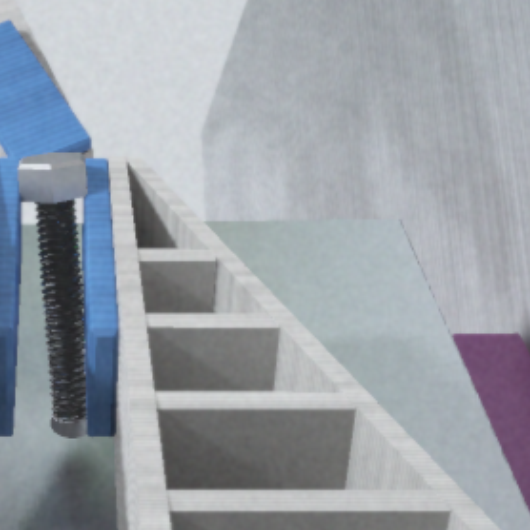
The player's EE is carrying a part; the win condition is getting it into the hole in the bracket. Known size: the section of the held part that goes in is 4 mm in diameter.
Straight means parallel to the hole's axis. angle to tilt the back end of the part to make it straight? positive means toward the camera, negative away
+19°

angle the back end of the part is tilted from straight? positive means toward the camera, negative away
-19°

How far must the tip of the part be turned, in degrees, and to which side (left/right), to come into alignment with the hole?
4 degrees, left

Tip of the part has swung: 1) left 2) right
2

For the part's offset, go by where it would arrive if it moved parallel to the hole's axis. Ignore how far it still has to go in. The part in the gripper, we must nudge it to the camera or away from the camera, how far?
Away from the camera, 3 mm.

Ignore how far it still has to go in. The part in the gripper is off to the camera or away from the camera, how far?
To the camera, 3 mm.

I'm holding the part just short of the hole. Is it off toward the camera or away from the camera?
It's off toward the camera.
